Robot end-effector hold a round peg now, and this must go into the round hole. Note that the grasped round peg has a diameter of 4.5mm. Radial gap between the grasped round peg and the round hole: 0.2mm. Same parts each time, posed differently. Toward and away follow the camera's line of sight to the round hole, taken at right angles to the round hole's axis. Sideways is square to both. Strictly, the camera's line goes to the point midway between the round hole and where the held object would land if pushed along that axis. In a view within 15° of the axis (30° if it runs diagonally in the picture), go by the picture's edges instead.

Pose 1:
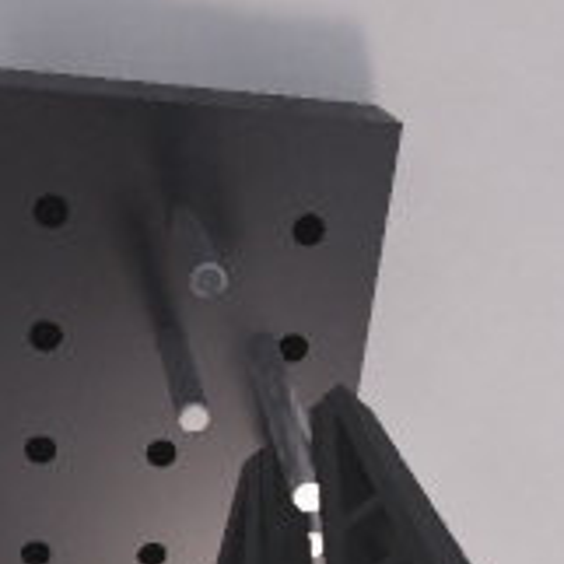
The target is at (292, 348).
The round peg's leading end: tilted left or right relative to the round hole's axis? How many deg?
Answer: 3° right

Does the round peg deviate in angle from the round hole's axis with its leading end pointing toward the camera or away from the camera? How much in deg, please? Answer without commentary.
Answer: 1° toward

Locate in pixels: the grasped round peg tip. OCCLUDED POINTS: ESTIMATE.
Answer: (262, 344)

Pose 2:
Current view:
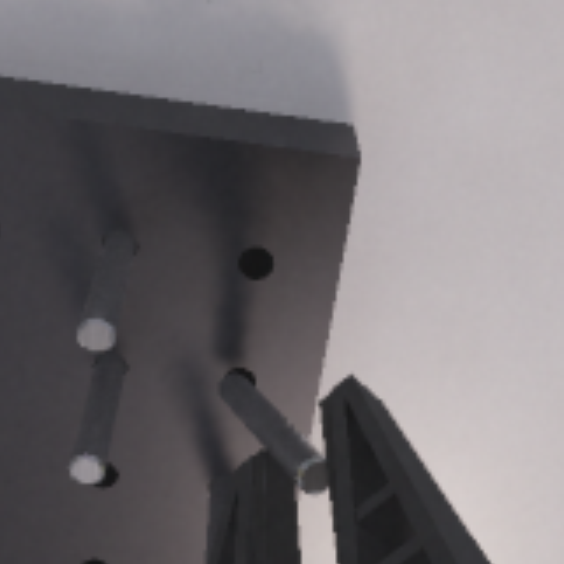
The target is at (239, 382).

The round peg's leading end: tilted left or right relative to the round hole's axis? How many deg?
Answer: 14° left

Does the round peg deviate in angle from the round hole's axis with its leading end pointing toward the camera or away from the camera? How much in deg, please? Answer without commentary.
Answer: 15° away

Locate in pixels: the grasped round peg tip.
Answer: (232, 387)

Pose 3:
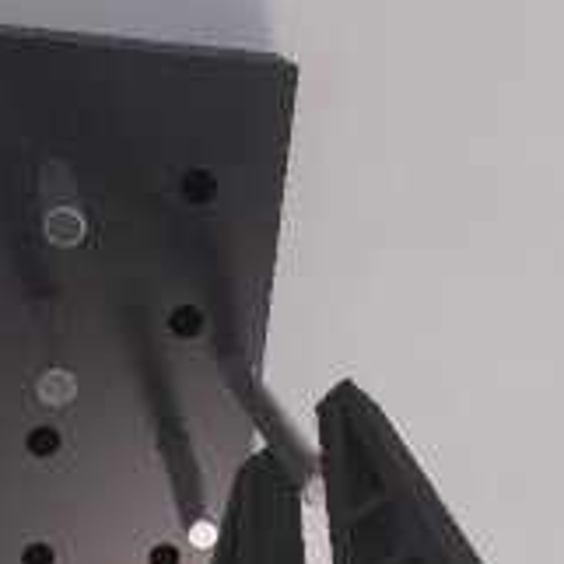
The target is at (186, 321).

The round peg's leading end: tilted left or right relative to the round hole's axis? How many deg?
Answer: 4° left

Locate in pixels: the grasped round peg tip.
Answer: (233, 365)

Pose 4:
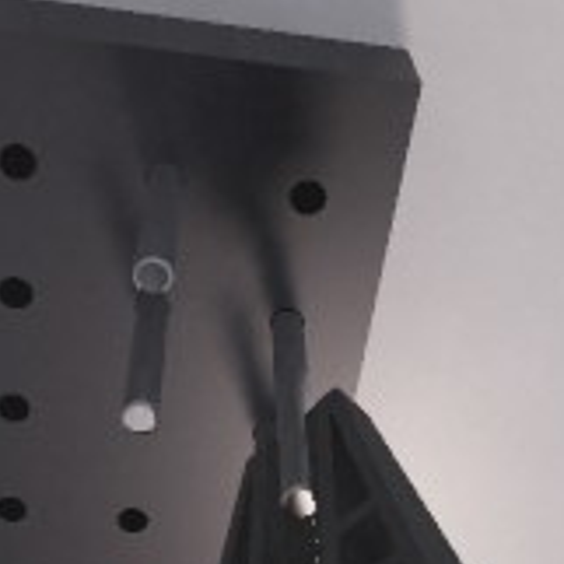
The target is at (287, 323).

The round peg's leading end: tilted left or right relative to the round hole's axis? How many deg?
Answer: 0°

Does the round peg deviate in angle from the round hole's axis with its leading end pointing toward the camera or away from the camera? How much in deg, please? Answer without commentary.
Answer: 0°

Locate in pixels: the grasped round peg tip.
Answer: (287, 323)

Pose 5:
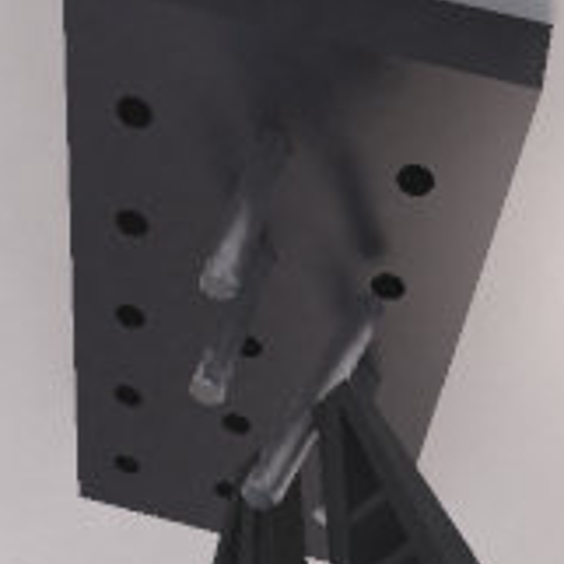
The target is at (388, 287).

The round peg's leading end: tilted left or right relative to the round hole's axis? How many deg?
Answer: 9° right

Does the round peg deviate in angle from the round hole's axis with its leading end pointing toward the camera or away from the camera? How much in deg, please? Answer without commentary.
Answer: 7° away

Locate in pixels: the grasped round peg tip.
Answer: (370, 305)

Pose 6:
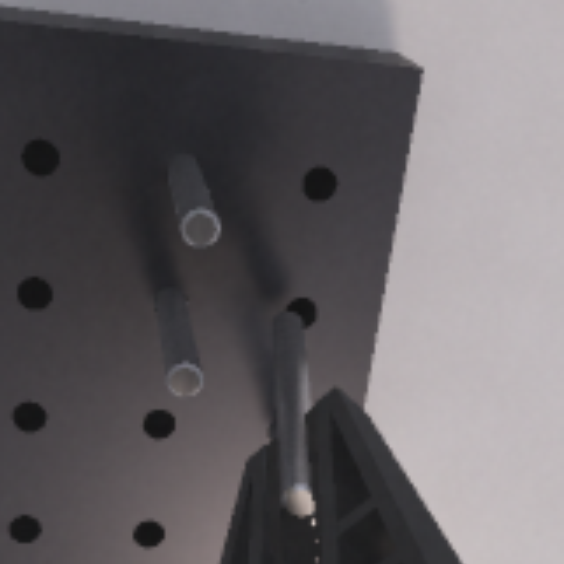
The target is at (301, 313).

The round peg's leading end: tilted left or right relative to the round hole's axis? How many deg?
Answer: 9° right

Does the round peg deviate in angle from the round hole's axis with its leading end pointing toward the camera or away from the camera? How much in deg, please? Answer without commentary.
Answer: 5° toward

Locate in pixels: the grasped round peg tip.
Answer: (287, 323)
